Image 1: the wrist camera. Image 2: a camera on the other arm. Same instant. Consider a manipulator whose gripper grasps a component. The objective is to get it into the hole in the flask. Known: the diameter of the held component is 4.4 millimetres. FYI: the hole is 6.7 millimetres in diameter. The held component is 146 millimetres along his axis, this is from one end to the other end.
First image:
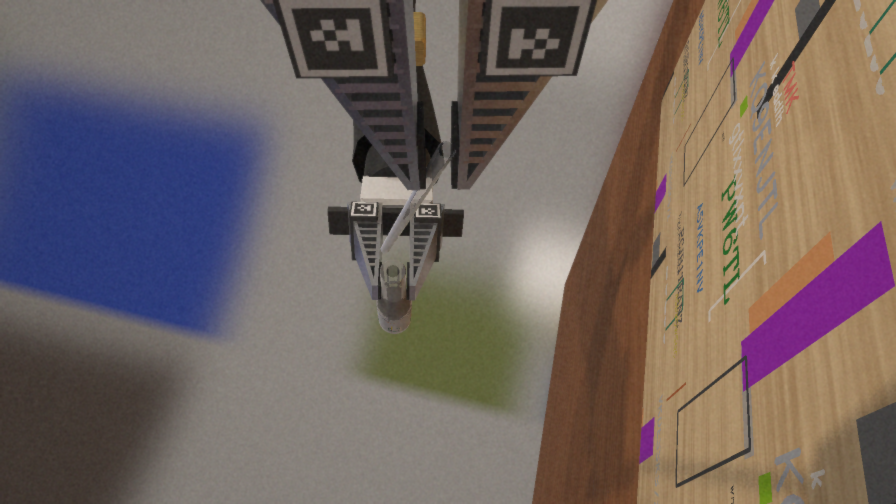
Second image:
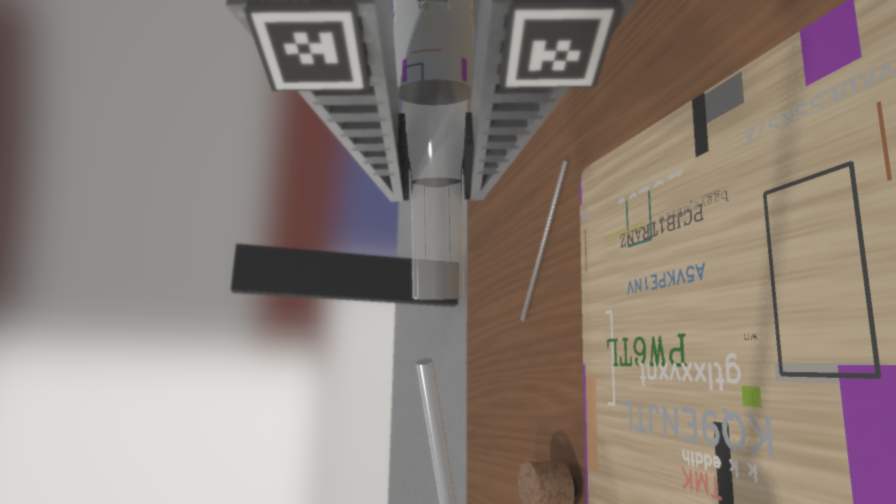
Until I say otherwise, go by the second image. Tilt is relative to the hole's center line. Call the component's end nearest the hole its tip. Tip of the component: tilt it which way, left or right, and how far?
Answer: 8° to the right

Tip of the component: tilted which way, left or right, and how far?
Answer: 8° to the left

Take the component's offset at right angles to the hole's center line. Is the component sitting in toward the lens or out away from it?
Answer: in

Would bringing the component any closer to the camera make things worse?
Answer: Yes

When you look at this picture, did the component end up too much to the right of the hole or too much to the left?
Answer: left

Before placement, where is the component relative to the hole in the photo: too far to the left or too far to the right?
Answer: It's too far to the left.

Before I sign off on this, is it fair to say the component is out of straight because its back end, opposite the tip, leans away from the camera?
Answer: Yes
